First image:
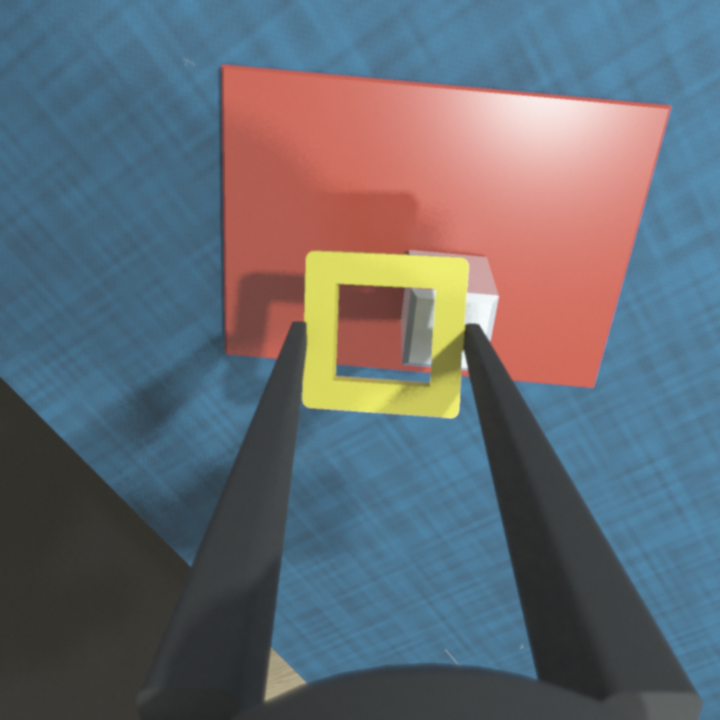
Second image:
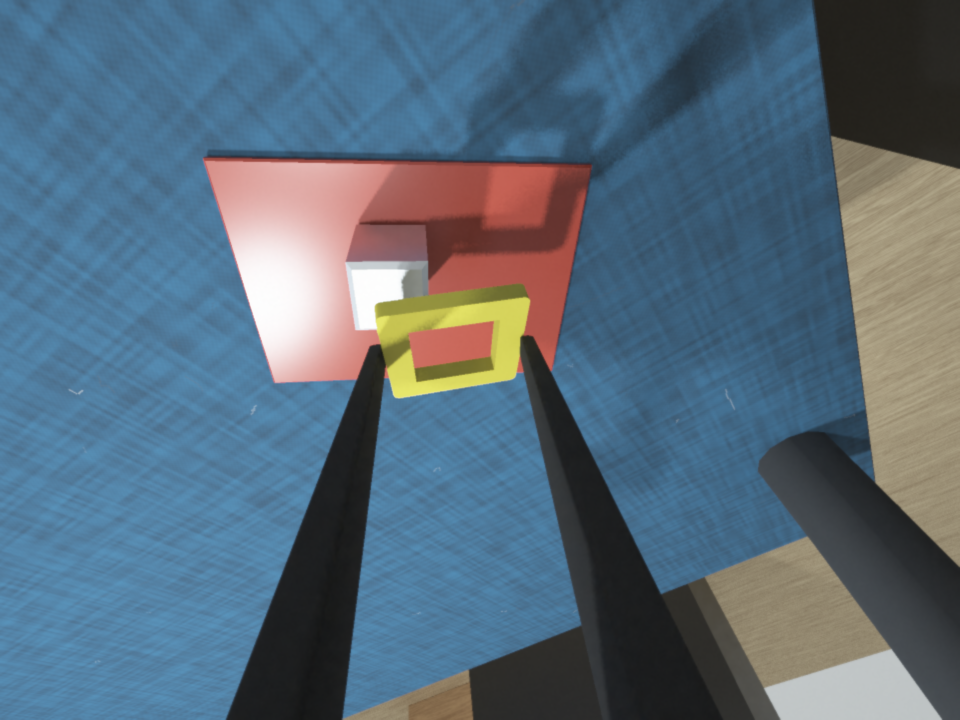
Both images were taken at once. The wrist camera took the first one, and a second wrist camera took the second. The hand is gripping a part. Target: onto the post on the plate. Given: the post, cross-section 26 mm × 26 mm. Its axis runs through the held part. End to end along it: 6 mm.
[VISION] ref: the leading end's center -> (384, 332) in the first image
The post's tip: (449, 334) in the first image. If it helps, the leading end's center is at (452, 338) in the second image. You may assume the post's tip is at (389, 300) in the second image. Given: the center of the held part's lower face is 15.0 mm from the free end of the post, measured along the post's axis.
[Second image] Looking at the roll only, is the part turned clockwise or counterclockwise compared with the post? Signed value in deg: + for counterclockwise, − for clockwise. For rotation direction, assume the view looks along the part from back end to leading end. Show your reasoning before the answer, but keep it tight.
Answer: Across its leading end, its midline runs from (384, 348) to (517, 329)
Matched to the post, that would run from (383, 345) to (516, 331)
So it's rolled about 4° counterclockwise
Final answer: 4
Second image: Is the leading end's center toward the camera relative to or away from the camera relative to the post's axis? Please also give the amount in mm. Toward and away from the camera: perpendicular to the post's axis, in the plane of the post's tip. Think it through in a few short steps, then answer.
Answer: The second image: leading end at (452, 338), post at (389, 300)
The first image: leading end at (384, 332), post at (449, 334)
Let g be the gap along the axis, d the offset away from the second image's camera, and s the offset to the right in the second image
s ≈ 19.9 mm
In the second image it looks 10.2 mm out along the axis: 0.5 g + 0.86 d - 0.12 s = 10.2
In the first image it looks -3.1 mm out along the axis: 0.45 g - 0.86 d - 0.24 s = -3.1
Solving: g = 15.0 mm, d = 5.9 mm
Final answer: 5.9 mm away
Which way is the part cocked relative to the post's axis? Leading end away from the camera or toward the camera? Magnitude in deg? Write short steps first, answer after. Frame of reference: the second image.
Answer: Leading end at (452, 338)
10 mm back along its center line: (457, 363)
If it were straight, that would be at (454, 357)
The difference has a component of 7.6 px away from the camera
At about 2.58 px/mm, that's 7.6 / 2.58 = 2.9 mm
Its back end leans asin(2.9 / 10) = 17° that way, so its leading end points toward the camera
Final answer: 17° toward
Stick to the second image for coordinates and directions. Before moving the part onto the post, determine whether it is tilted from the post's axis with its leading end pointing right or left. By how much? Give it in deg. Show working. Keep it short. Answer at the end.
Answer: Leading end at (452, 338)
10 mm back along its center line: (457, 363)
If it were straight, that would be at (454, 357)
The difference has a component of 3.5 px right
At about 3.26 px/mm, that's 3.5 / 3.26 = 1.1 mm
Its back end leans asin(1.1 / 10) = 6° that way, so its leading end points left
Final answer: 6° left
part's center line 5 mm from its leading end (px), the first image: (383, 335)
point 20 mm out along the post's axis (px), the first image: (453, 366)
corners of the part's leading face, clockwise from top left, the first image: (310, 250), (468, 257), (457, 412), (306, 402)
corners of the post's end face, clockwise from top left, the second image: (351, 270), (421, 269), (423, 326), (360, 328)
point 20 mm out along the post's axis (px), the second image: (387, 333)
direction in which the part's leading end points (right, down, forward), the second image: [-0.20, -0.80, 0.56]
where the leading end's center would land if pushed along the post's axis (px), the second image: (449, 314)
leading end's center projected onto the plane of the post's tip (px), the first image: (385, 309)
